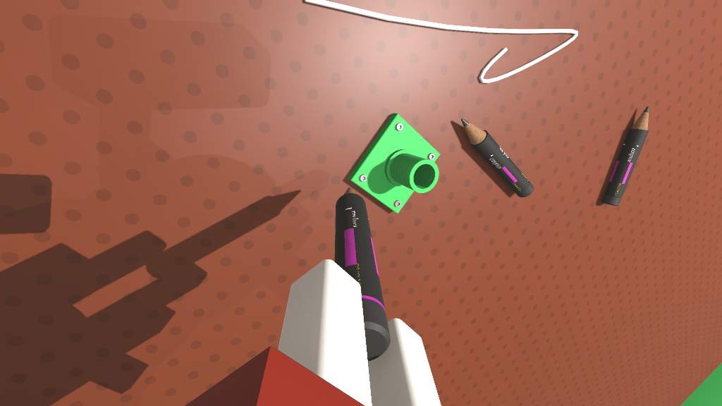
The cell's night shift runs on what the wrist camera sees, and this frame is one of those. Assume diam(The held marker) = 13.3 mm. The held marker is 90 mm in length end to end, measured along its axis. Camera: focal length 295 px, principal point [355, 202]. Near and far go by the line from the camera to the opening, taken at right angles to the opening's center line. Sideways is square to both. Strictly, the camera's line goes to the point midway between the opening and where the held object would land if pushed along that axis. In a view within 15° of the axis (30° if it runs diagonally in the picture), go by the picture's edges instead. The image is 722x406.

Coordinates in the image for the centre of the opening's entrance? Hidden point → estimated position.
[424, 176]

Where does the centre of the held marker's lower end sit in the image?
[349, 188]

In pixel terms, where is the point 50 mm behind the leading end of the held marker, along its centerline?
[353, 245]

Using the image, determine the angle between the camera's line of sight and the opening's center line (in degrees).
36.6 degrees

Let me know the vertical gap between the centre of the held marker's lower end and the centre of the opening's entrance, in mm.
1 mm

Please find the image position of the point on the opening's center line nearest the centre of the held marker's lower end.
[425, 177]

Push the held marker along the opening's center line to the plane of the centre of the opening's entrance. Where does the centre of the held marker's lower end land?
[348, 188]

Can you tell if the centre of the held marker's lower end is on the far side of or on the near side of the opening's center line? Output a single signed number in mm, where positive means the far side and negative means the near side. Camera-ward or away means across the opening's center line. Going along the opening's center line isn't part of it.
-38

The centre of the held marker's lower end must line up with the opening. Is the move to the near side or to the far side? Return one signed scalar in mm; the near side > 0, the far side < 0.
-38

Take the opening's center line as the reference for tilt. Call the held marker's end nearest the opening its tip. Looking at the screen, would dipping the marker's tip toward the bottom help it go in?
Yes

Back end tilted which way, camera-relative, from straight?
Toward the camera.

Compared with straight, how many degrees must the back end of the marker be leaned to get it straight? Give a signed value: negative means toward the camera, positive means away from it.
+12.2°
